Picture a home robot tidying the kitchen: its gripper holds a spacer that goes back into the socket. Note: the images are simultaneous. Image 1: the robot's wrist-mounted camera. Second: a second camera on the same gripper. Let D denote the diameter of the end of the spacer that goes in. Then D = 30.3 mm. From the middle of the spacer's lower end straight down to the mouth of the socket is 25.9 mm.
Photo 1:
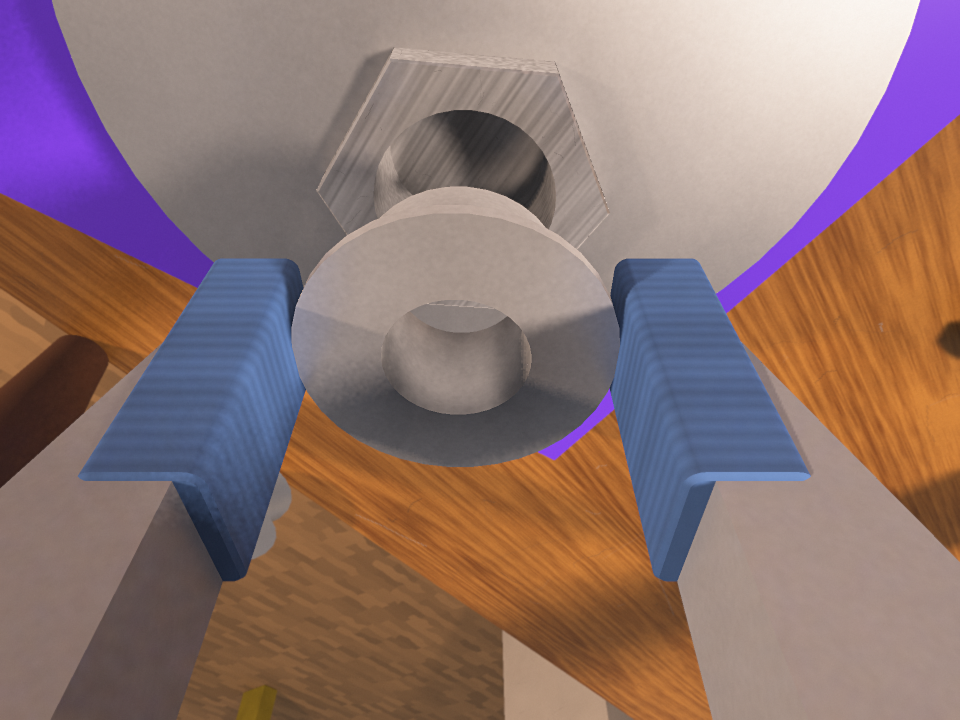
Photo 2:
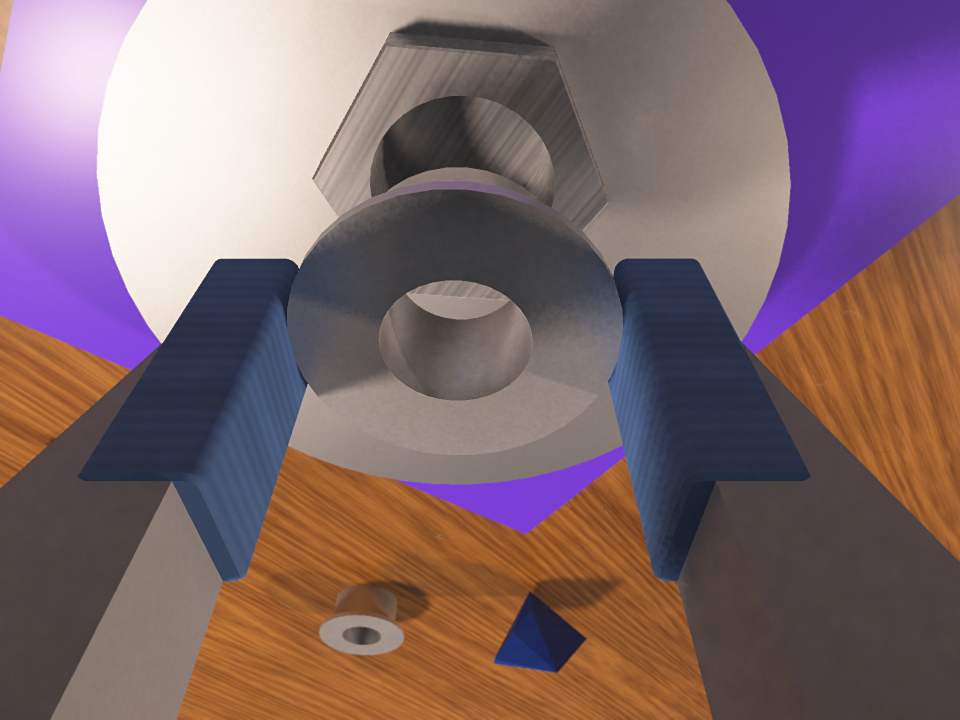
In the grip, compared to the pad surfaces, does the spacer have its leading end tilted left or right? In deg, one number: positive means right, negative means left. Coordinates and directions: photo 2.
0

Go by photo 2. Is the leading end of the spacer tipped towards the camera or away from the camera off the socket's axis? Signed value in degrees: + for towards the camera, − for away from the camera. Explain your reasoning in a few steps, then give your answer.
If it were straight, the spacer would be seen about 32° from end-on
It's seen about 32° from end-on
Its back end leans 32 - 32 = 0°
So: 0
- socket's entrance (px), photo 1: (464, 203)
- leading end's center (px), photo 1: (460, 282)
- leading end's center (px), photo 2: (459, 267)
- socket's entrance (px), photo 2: (462, 191)
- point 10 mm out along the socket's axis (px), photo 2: (461, 217)
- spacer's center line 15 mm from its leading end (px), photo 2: (456, 329)
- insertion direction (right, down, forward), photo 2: [0.00, -0.64, 0.77]
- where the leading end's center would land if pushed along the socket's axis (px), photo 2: (463, 190)
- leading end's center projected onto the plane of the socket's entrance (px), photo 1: (463, 204)
